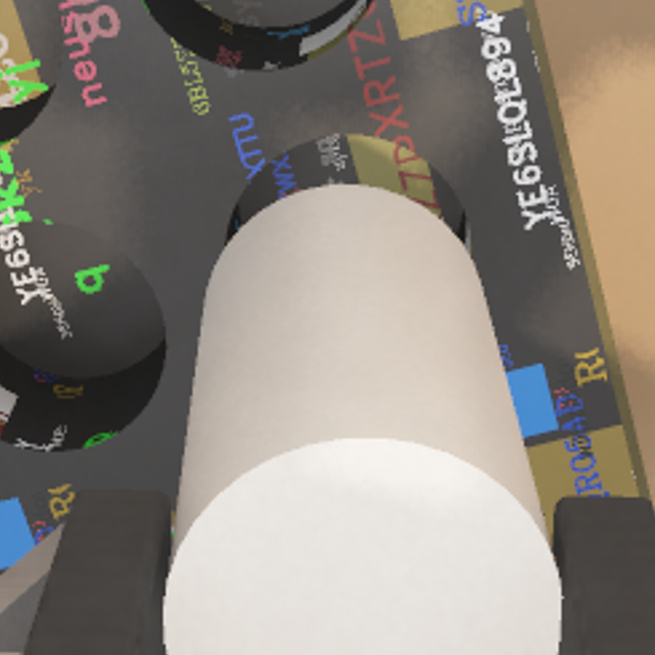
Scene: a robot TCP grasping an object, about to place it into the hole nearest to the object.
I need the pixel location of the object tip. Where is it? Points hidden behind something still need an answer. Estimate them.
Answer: [344, 323]

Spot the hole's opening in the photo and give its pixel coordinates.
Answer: [348, 258]

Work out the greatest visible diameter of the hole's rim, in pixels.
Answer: 248 px

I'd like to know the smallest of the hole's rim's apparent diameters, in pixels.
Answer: 238 px

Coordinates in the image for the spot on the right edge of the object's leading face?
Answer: [485, 327]

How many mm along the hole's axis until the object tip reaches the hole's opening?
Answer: 32.7 mm

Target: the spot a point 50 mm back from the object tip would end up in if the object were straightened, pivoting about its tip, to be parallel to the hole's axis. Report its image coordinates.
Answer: [334, 558]

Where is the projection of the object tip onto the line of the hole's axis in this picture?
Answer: [344, 362]

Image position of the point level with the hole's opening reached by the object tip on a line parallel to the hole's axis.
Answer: [348, 223]

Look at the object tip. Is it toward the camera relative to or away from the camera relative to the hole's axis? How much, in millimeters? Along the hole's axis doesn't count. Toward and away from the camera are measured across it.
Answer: Toward, 3.8 mm

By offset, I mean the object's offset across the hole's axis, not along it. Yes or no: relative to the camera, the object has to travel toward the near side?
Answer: No

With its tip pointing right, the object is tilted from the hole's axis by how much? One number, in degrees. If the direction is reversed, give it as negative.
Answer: -2

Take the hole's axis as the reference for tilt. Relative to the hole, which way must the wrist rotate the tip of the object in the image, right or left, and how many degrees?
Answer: Right, 2 degrees
